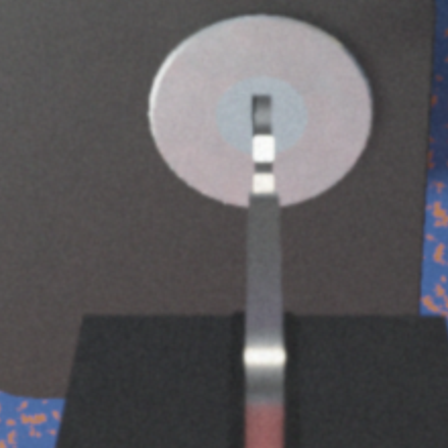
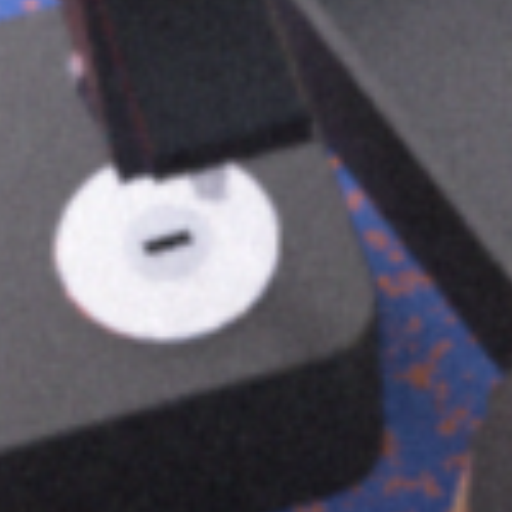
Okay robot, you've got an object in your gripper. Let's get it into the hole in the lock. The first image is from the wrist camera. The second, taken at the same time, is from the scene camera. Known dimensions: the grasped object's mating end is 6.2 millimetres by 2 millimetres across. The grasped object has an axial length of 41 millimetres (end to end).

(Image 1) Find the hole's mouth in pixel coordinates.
[261, 116]
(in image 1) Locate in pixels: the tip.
[263, 101]
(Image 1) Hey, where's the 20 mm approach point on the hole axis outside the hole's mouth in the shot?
[261, 226]
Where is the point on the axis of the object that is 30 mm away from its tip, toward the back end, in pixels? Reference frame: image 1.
[264, 333]
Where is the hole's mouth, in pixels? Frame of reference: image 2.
[168, 242]
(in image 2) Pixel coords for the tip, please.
[221, 196]
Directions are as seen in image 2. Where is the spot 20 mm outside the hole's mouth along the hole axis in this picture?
[153, 161]
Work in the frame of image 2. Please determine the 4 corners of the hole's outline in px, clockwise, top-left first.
[141, 241], [190, 228], [195, 243], [146, 257]
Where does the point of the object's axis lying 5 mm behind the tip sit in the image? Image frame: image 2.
[213, 177]
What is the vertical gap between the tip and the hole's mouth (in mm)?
8.0 mm
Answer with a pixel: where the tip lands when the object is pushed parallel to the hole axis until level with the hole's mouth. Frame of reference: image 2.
[226, 227]
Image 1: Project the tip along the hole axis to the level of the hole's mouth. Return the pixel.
[263, 63]
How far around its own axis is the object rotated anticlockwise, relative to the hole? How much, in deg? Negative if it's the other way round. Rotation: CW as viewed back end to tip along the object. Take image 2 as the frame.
0
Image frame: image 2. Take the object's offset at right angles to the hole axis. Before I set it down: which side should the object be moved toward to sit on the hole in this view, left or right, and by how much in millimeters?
Left, 7.9 millimeters
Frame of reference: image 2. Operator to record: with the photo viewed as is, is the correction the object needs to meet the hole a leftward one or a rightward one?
Leftward
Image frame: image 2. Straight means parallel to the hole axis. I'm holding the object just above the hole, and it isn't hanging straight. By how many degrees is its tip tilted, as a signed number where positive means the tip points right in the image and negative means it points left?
9°
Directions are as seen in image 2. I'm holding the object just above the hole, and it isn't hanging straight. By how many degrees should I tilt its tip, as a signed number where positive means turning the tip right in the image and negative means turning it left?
-9°
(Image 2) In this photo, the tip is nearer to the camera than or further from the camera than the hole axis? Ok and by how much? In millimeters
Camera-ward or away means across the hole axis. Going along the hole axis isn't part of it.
further, 0.9 mm
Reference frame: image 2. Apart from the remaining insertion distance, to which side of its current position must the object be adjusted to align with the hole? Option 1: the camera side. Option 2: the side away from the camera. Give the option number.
1
